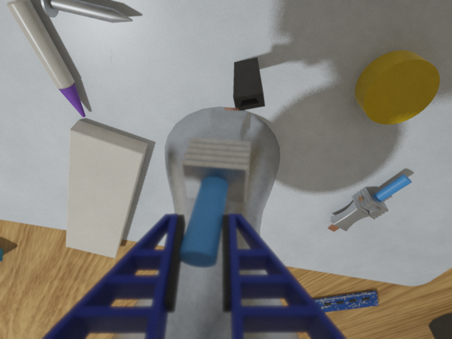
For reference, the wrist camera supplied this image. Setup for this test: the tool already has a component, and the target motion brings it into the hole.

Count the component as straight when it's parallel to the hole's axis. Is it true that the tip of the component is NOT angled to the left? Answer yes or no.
yes
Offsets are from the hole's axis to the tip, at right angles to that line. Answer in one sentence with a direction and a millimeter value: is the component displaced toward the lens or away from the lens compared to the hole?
It is displaced 1.1 mm away from the lens.
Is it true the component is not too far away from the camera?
No
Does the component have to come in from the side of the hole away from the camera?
Yes
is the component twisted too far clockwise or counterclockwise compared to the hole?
clockwise
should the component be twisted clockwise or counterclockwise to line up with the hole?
counterclockwise
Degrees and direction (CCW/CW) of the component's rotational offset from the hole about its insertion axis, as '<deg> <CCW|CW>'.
12.0 CW
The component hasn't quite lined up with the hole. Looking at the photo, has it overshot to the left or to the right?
It has overshot to the left.
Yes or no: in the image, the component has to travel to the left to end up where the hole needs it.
No
